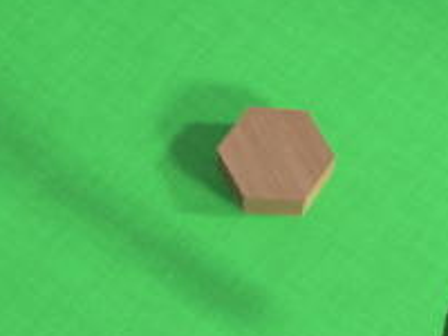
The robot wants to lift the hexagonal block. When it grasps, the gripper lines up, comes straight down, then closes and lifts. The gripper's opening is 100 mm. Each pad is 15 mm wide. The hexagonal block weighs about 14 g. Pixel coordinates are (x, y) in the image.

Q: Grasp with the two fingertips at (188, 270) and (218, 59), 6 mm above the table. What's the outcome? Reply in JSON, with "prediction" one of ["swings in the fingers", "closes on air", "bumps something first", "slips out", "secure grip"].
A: {"prediction": "slips out"}
